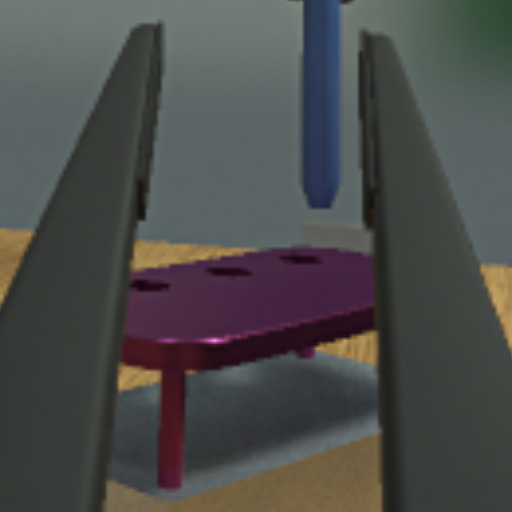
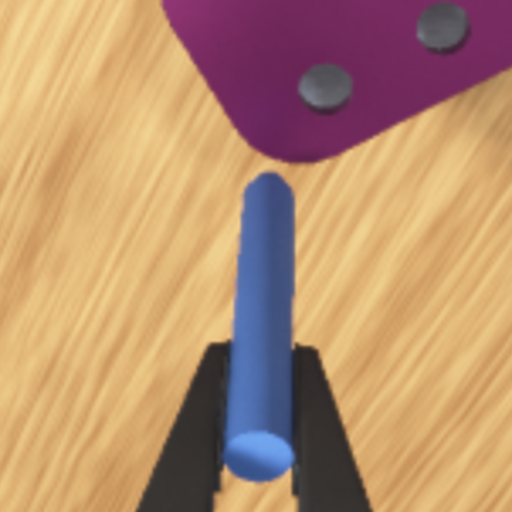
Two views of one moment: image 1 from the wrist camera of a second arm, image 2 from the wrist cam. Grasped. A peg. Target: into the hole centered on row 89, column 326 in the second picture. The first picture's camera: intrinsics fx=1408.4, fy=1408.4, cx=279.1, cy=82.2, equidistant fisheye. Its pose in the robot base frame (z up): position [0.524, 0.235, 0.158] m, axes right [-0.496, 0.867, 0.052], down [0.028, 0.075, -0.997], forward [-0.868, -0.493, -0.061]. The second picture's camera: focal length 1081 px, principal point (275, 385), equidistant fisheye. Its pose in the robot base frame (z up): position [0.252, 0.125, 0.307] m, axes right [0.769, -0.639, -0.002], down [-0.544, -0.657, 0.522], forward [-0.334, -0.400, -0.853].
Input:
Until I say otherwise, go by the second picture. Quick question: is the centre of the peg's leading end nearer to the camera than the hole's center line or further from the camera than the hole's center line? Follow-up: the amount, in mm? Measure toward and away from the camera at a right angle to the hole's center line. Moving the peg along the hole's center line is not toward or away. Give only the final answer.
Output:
Further, 15.9 mm

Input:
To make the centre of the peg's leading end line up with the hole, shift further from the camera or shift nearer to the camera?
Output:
Nearer

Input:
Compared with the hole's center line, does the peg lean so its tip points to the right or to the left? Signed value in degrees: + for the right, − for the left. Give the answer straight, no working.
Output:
1

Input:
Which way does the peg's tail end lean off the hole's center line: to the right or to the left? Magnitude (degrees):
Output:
Left, 1 degree

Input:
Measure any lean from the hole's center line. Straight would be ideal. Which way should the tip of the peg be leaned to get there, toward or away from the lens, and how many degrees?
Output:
Away from the lens, 9°

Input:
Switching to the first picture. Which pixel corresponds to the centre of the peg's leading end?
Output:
(320, 208)

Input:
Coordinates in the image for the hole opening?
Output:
(300, 259)

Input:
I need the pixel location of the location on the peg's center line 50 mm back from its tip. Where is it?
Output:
(321, 18)

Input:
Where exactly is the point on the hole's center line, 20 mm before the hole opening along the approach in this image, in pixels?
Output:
(304, 179)

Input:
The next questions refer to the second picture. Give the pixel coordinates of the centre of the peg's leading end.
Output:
(269, 182)

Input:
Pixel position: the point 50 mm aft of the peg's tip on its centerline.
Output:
(262, 335)

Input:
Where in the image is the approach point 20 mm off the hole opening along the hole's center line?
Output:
(330, 118)

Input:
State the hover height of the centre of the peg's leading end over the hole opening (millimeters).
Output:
10.1 mm

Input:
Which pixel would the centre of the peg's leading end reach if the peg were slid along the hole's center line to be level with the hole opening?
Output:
(269, 165)

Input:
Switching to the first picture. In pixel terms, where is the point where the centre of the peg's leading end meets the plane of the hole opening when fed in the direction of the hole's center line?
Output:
(318, 246)
